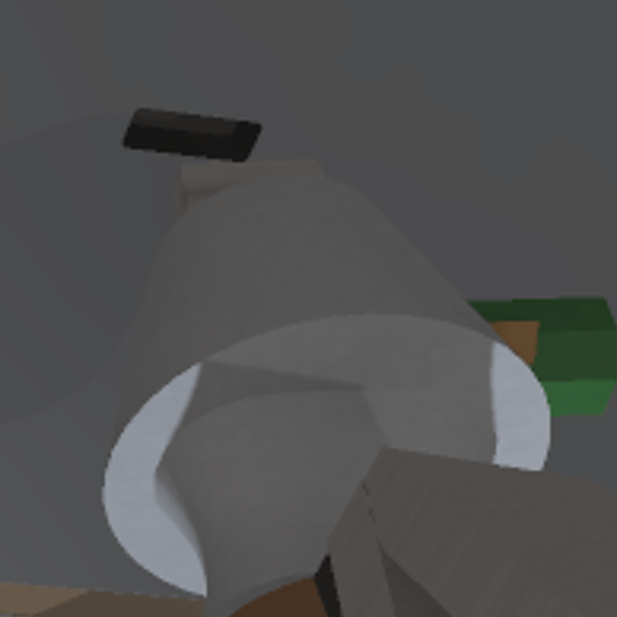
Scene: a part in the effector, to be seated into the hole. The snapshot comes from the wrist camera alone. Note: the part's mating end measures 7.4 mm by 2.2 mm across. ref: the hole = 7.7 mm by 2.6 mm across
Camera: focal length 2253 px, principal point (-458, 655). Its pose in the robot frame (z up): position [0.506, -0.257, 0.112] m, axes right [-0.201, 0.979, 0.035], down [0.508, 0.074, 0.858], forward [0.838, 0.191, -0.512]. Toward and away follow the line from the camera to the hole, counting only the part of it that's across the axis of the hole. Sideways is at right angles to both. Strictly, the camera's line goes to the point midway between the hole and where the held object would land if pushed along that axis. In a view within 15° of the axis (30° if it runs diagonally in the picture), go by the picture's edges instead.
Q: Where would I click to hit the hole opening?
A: (192, 135)

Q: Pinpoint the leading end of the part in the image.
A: (245, 177)

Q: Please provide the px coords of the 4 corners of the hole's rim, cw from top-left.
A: (136, 106), (264, 123), (246, 163), (119, 147)

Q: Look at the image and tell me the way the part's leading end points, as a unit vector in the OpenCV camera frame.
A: [0.03, -0.78, 0.63]

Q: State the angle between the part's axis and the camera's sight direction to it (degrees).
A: 41

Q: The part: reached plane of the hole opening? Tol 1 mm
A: no

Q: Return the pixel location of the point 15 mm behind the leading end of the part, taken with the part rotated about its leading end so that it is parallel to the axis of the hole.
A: (341, 345)

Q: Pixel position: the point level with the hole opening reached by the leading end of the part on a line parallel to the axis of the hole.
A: (204, 106)

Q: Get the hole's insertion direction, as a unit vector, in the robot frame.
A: [0.27, 0.00, -0.96]

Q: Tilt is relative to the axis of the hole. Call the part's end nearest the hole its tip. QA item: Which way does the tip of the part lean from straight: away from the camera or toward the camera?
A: The tip leans 2° toward the camera.

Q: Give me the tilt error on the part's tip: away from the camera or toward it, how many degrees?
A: Toward the camera, 2°

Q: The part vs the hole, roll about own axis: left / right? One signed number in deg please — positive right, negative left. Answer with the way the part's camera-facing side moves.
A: -15

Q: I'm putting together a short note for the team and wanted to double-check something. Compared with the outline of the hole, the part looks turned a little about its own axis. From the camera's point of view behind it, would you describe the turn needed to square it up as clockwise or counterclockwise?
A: Clockwise

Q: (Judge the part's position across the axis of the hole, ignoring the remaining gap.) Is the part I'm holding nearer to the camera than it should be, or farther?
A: It's nearer than it should be.

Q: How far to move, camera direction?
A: 1.3 mm away from the camera.

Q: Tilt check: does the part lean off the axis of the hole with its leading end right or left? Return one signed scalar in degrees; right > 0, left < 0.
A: 9

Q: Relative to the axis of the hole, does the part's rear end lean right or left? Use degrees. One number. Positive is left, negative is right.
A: 9

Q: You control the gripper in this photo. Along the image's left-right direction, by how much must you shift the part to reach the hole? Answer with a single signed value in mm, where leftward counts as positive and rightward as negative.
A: +1.3 mm

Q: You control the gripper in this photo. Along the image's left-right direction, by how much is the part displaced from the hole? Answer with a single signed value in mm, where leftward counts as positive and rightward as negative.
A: -1.3 mm

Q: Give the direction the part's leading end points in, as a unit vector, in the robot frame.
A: [0.13, 0.09, -0.99]
